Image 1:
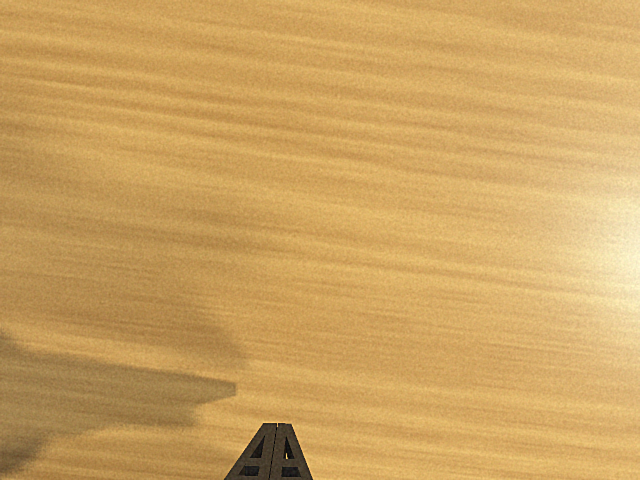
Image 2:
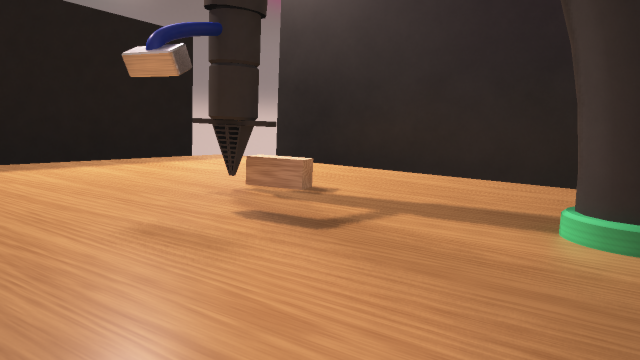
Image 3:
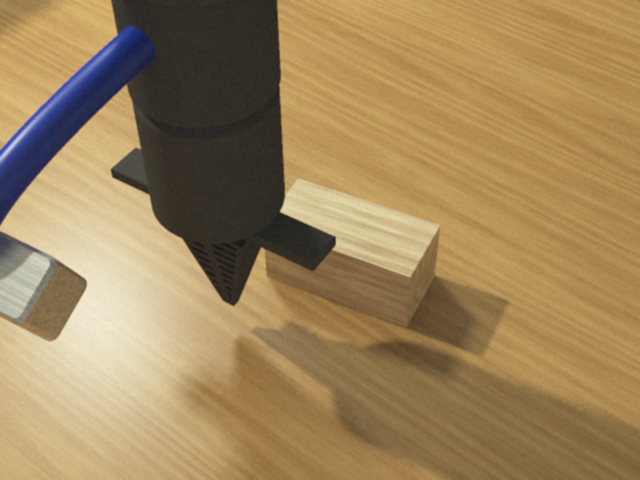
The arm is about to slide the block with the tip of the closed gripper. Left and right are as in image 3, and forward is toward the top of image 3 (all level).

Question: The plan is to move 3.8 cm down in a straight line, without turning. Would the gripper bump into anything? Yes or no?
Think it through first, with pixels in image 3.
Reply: Path of the gripper's tip: (230, 301) to (236, 351)
Height above the table: 1.4 cm to -2.4 cm
After 1.5 cm, a finger hits the table at (230, 323).
Answer: Yes
